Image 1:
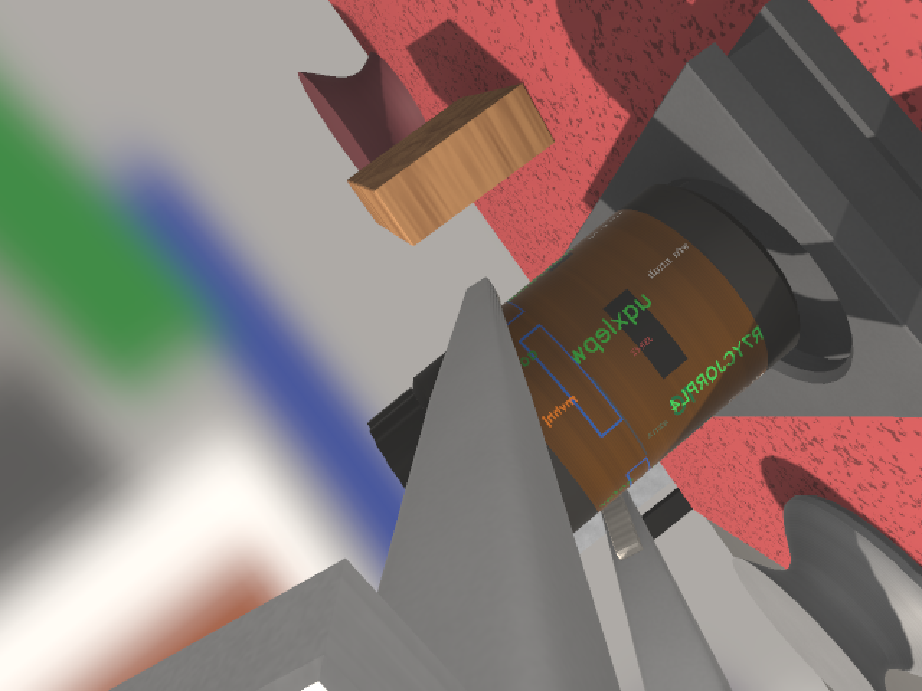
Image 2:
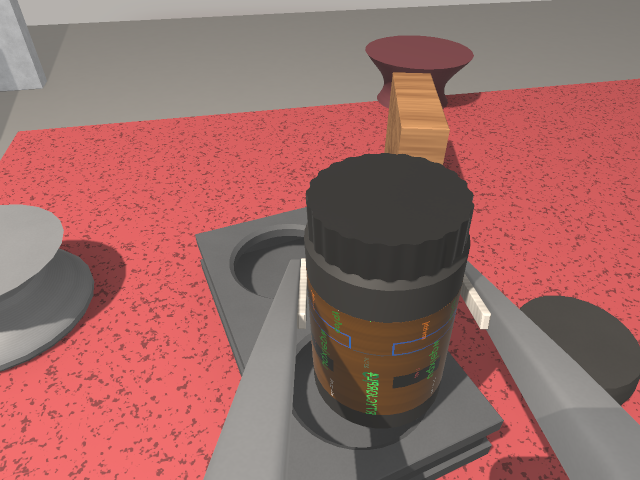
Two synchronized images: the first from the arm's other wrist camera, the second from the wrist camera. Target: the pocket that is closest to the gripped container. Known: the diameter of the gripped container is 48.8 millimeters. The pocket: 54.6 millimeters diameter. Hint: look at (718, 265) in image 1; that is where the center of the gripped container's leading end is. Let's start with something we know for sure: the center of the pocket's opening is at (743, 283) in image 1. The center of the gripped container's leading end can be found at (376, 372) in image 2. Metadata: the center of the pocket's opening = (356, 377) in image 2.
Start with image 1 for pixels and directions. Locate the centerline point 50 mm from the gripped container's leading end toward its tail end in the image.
(550, 404)
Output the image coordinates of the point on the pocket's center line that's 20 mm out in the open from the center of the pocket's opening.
(677, 335)
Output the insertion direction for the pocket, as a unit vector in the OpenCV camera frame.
[0.80, -0.60, 0.06]
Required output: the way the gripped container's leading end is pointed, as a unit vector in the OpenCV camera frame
[0.77, -0.63, 0.05]
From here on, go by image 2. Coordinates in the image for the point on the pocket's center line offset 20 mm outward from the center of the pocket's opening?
(359, 346)
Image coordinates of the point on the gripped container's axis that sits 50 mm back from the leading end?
(382, 280)
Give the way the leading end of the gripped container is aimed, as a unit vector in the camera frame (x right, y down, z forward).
[0.04, 0.78, 0.63]
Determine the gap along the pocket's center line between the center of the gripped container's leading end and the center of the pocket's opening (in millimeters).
3.4 mm
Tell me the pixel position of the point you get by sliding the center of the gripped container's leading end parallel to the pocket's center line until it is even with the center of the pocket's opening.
(375, 377)
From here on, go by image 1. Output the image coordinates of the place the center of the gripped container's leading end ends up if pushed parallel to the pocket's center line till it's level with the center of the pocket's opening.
(729, 257)
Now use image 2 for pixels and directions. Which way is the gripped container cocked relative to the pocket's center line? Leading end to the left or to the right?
Right
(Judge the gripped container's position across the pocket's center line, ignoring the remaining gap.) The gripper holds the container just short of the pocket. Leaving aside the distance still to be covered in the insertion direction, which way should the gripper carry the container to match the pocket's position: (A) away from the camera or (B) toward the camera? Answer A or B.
B
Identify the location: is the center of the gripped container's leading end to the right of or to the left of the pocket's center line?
Right
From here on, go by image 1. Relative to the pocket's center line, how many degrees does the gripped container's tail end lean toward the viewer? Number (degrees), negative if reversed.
-1.3
